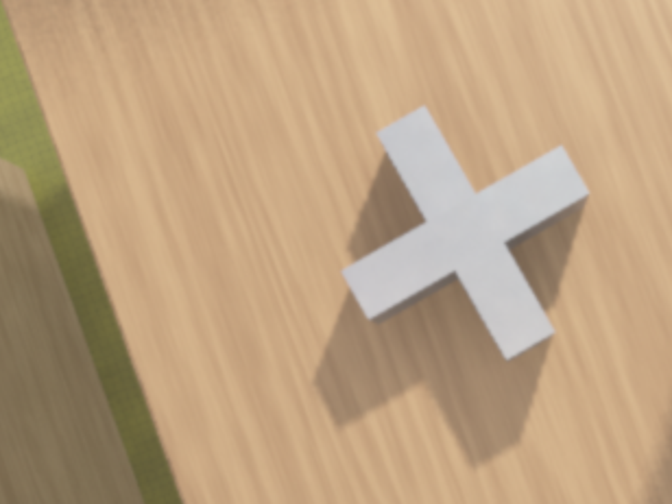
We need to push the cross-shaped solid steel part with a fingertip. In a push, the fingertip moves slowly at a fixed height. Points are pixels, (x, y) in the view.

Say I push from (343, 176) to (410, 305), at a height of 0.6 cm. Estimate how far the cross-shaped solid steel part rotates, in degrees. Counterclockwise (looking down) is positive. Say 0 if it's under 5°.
28
